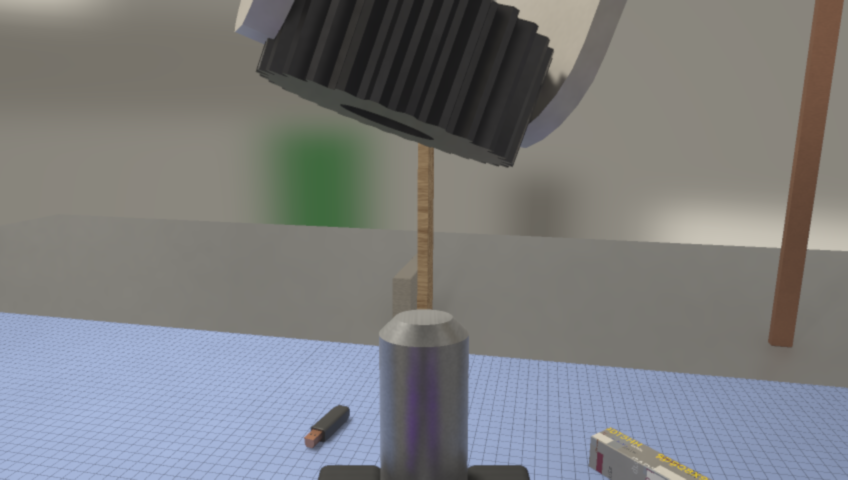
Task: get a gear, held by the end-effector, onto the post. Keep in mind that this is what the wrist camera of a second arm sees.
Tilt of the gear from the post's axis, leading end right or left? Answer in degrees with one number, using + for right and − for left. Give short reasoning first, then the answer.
Leading end at (387, 122)
10 mm back along its center line: (417, 35)
If it were straight, that would be at (386, 29)
The difference has a component of 30.8 px right
At about 9.13 px/mm, that's 30.8 / 9.13 = 3.4 mm
Its back end leans asin(3.4 / 10) = 20° that way, so its leading end points left
Final answer: -20
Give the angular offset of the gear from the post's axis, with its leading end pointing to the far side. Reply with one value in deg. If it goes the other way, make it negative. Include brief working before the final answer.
If it were straight, the gear would be seen about 94° from end-on
It's seen about 95° from end-on
Its back end leans 95 - 94 = 1° to the far side, so its leading end points to the near side
Final answer: -1
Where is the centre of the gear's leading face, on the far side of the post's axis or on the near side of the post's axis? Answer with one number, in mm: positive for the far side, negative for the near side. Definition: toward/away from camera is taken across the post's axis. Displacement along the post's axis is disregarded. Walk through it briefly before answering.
Leading end at (387, 122), post at (424, 316)
Gap along the axis ≈ 22.5 mm
Pushed straight on, it lands at (389, 319)
Its miss has a component of 2.3 px to the near side
Scale that way ≈ 2.29 px/mm
Offset = 2.3 / 2.29 = 1.0 mm
Final answer: -1.0
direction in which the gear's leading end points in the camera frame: [-0.34, 0.94, 0.08]
